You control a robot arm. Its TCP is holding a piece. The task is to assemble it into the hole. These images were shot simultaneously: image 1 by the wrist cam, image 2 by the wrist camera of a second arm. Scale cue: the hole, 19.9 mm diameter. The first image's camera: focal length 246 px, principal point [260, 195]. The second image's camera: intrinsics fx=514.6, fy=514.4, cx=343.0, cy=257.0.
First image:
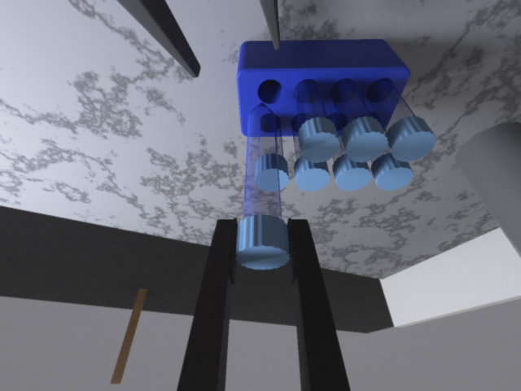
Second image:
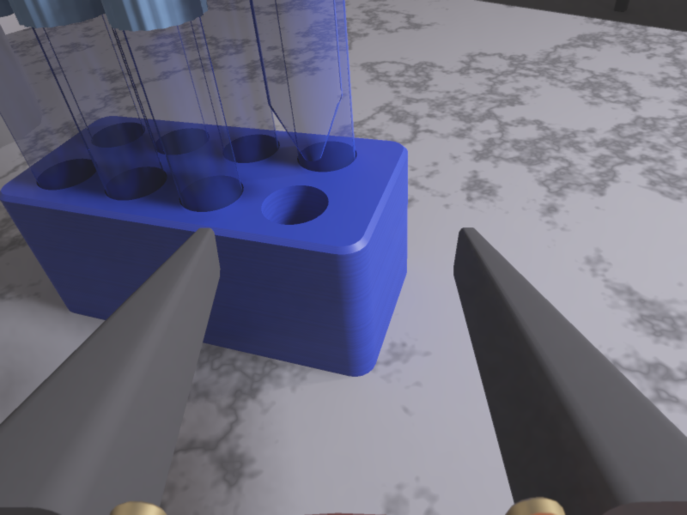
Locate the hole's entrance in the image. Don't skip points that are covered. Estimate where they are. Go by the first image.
[270, 92]
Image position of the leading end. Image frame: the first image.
[261, 105]
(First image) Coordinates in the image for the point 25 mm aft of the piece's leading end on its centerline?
[261, 125]
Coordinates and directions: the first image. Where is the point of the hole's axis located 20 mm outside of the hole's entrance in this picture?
[271, 106]
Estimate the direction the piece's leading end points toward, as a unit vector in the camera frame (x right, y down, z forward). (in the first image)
[0.00, -0.78, 0.63]
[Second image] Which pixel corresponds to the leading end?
[312, 156]
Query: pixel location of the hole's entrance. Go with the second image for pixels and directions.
[295, 204]
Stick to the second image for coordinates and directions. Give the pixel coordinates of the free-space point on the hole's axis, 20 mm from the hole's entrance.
[284, 143]
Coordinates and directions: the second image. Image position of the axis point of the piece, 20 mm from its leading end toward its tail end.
[303, 86]
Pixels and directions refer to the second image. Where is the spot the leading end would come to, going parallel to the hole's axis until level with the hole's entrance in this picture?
[318, 202]
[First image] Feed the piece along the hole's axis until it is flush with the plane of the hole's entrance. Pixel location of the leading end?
[261, 95]
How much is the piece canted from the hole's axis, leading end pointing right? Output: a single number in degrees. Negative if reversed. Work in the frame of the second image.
0.0
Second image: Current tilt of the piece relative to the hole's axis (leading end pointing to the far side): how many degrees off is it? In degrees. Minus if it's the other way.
0.0
